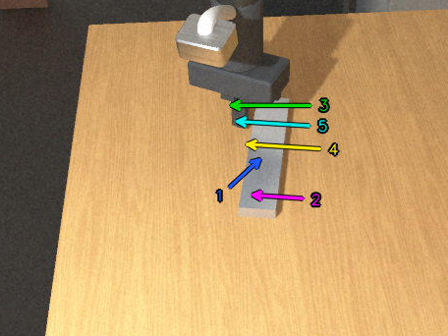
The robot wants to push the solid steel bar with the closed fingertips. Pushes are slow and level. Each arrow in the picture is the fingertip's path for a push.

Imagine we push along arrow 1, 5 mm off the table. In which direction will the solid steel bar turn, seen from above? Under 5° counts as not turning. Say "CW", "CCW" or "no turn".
CCW
